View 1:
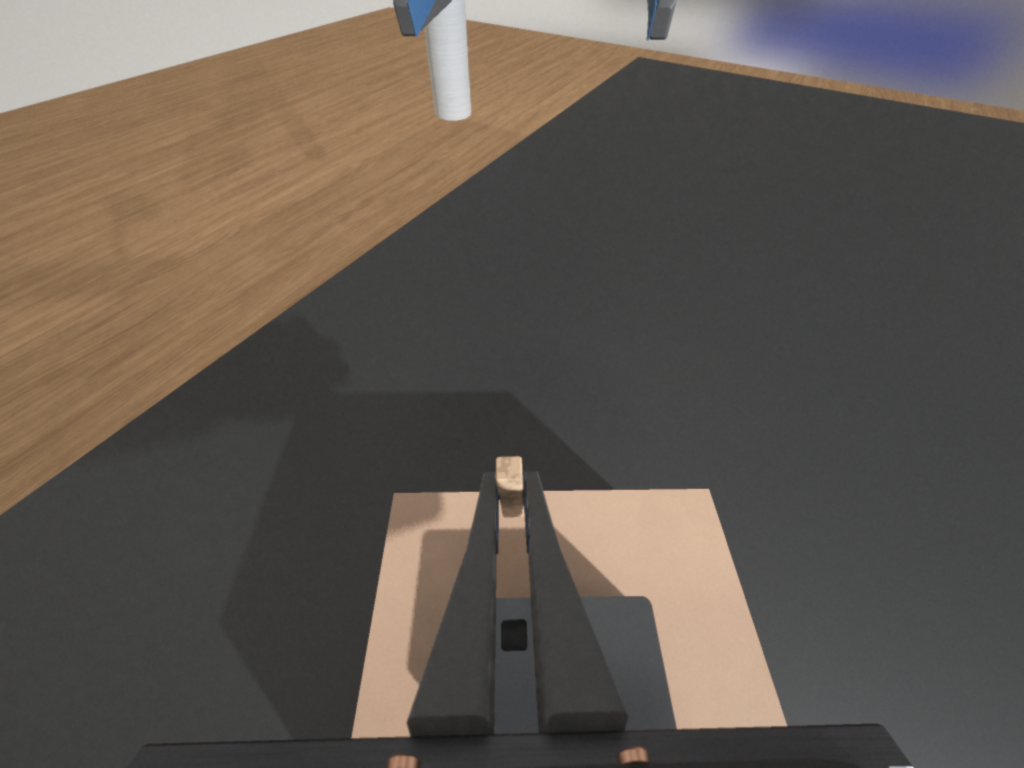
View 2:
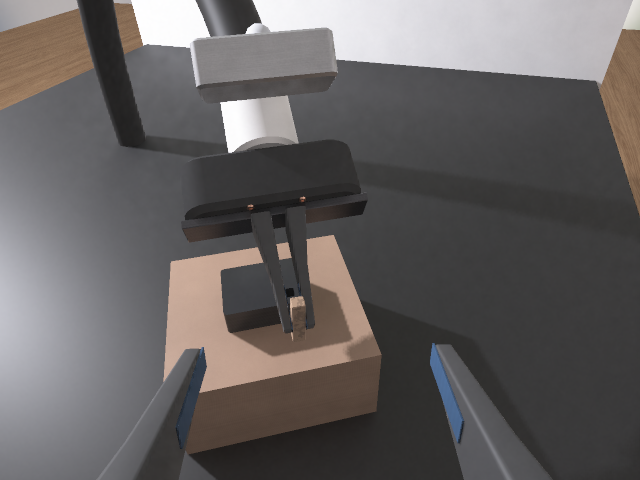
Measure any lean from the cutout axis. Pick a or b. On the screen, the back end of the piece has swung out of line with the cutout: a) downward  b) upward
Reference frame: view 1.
b

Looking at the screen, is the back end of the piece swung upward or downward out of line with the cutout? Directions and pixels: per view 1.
upward

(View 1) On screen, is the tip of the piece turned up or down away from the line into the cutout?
down

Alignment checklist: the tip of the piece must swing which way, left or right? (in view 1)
left

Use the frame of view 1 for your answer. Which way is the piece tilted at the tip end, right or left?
Right

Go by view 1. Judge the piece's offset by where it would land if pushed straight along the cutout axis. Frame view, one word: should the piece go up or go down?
down
